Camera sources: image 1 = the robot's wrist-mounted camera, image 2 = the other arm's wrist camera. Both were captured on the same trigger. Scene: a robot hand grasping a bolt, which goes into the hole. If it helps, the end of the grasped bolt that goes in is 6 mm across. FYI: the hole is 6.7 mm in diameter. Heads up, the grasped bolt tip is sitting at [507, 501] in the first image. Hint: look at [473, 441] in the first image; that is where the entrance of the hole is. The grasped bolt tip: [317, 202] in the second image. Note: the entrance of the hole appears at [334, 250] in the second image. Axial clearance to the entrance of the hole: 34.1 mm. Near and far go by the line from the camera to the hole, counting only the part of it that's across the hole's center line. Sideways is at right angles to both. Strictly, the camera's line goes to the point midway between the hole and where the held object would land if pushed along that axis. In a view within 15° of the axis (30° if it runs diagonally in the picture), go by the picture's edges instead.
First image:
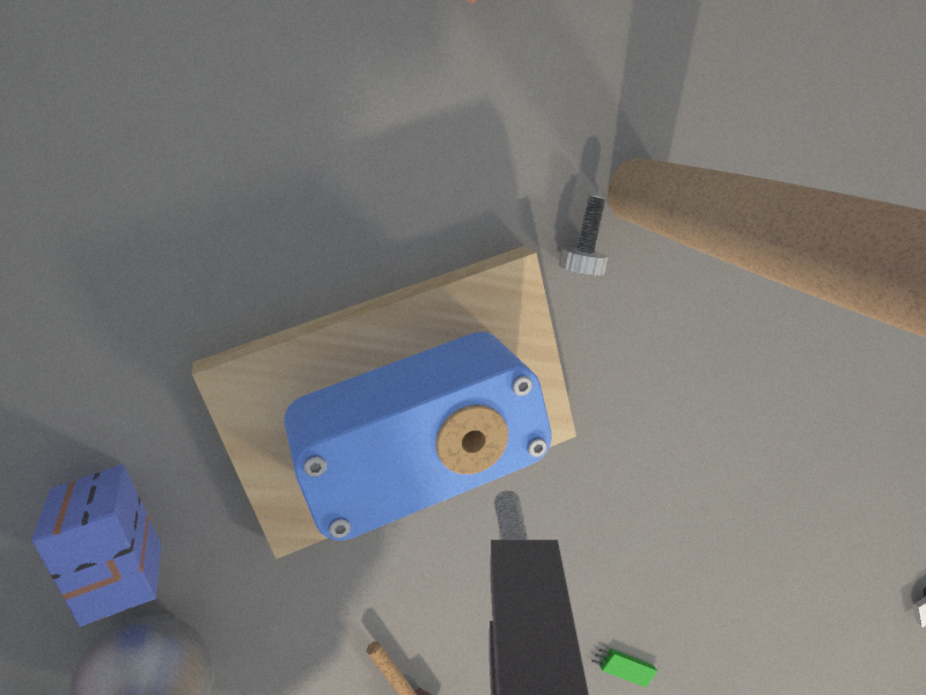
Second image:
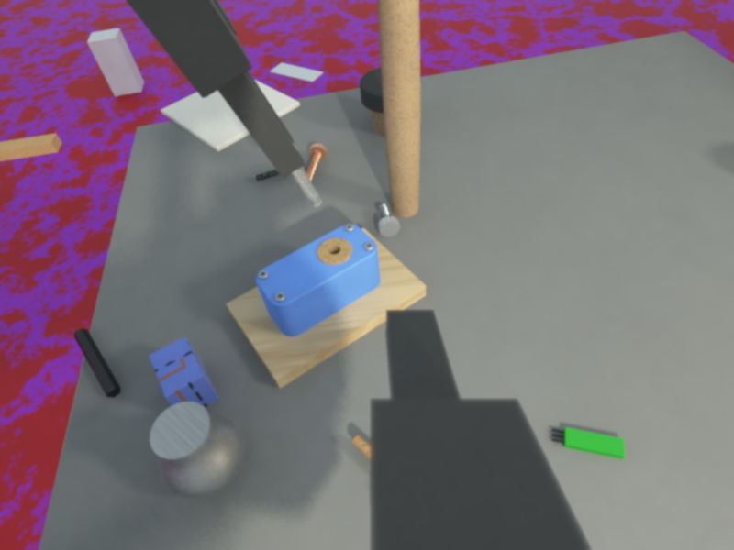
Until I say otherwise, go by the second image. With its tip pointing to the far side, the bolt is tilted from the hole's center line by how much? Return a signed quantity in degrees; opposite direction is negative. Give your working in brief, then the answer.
Tip at [317, 202]
20 mm back along its center line: [300, 175]
If it were straight, that would be at [310, 171]
The difference has a component of 1.0 px to the near side
At about 1.26 px/mm, that's 1.0 / 1.26 = 0.8 mm
Its back end leans asin(0.8 / 20) = 2° that way, so its tip points to the far side
Answer: 2
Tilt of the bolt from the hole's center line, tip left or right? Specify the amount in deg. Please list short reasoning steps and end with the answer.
Tip at [317, 202]
20 mm back along its center line: [300, 175]
If it were straight, that would be at [310, 171]
The difference has a component of 10.9 px left
At about 2.09 px/mm, that's 10.9 / 2.09 = 5.2 mm
Its back end leans asin(5.2 / 20) = 15° that way, so its tip points right
Answer: 15° right
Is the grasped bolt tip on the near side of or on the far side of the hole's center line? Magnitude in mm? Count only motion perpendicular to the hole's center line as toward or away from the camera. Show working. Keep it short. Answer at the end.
The second image: tip at [317, 202], hole at [334, 250]
The first image: tip at [507, 501], hole at [473, 441]
Let g be the gap along the axis, d the offset away from the second image's camera, and s the offset to the right in the second image
s ≈ -4.1 mm
In the second image it looks 25.4 mm out along the axis: 0.7 g + 0.71 d + 0.01 s = 25.4
In the first image it looks 14.9 mm out along the axis: 0.55 g - 0.63 d + 0.55 s = 14.9
Solving: g = 33.9 mm, d = 2.4 mm
Answer: 2.4 mm to the far side
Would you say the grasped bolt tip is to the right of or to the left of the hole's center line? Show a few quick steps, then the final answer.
Tip at [317, 202], hole at [334, 250]
Gap along the axis ≈ 34.1 mm
Pushed straight in, it lands at [326, 248]
Its miss has a component of 7.2 px left
Scale that way ≈ 1.78 px/mm
Offset = 7.2 / 1.78 = 4.0 mm
Answer: Left
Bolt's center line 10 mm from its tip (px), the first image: [511, 526]
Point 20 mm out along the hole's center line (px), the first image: [500, 478]
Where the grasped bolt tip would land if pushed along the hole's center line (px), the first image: [460, 433]
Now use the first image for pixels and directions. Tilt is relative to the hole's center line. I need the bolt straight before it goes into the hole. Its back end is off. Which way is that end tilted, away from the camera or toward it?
Toward the camera.
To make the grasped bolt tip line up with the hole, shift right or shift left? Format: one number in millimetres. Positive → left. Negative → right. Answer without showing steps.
-1.6
